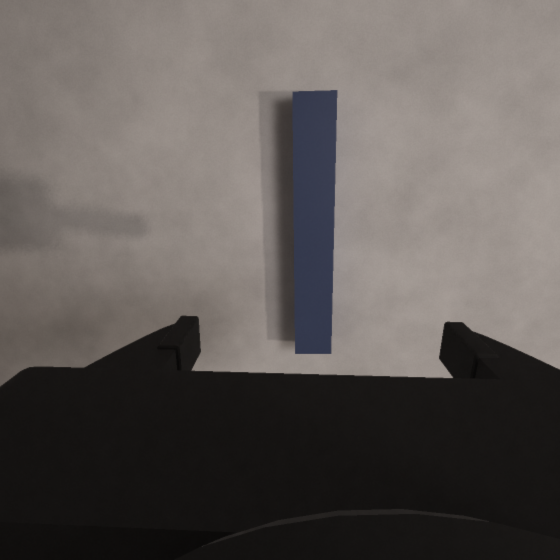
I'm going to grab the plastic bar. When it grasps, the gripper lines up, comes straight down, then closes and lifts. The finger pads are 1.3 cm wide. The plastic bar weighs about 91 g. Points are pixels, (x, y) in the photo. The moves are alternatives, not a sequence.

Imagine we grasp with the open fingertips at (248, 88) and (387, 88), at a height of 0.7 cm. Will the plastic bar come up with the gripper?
Yes

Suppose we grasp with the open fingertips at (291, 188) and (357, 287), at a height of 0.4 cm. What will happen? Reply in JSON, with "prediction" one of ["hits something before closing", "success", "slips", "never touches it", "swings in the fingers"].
{"prediction": "hits something before closing"}

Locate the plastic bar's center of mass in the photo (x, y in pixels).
(313, 233)

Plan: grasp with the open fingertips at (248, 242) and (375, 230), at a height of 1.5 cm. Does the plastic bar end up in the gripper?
Yes.

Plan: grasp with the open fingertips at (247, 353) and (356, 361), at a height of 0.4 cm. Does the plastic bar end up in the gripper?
No

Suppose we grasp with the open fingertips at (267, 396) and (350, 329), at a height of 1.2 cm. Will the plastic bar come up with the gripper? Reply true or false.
false
